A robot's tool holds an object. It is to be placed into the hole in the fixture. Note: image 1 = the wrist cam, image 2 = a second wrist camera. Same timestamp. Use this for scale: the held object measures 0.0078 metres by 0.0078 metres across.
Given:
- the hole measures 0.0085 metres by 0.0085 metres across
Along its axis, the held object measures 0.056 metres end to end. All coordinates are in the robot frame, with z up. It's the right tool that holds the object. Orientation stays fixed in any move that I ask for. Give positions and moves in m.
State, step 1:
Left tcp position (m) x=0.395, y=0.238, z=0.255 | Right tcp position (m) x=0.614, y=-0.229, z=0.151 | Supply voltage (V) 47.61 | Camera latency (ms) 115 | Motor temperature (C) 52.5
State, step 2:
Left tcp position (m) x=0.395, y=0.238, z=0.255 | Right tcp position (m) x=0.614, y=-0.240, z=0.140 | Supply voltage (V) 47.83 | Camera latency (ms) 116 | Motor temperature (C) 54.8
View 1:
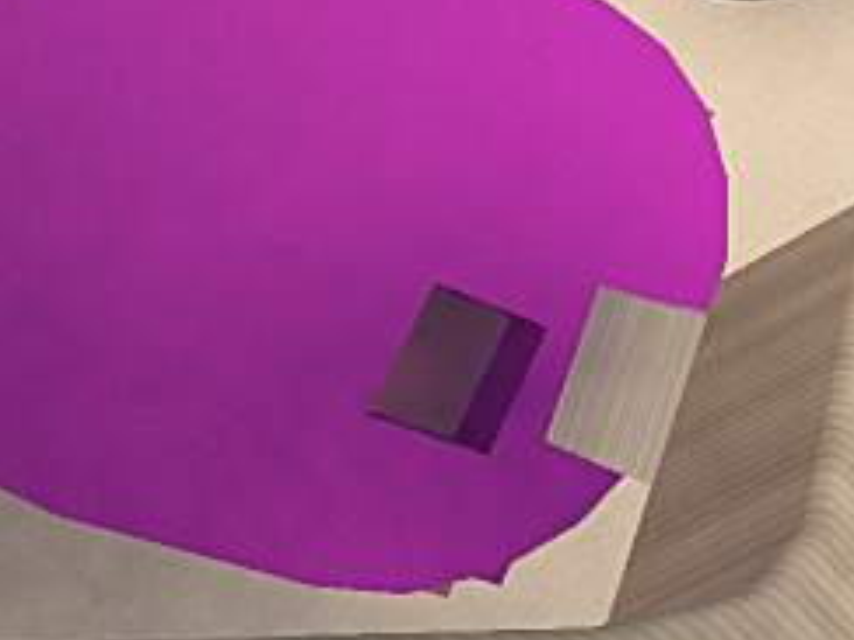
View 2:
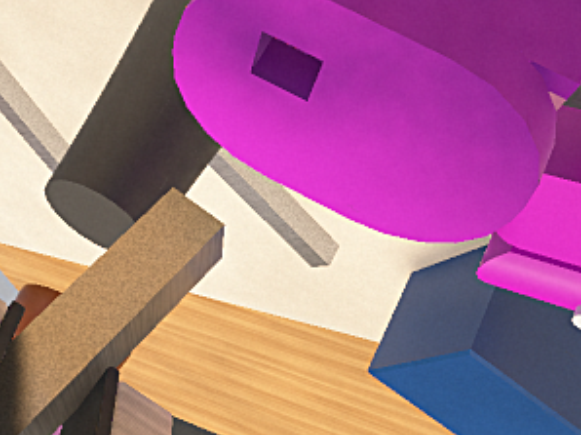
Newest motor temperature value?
54.8 C
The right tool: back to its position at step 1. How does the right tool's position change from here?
x=0.000, y=0.011, z=0.011
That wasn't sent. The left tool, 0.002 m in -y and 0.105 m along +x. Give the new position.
x=0.500, y=0.236, z=0.255
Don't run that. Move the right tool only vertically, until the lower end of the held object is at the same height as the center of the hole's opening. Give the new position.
x=0.614, y=-0.240, z=0.116
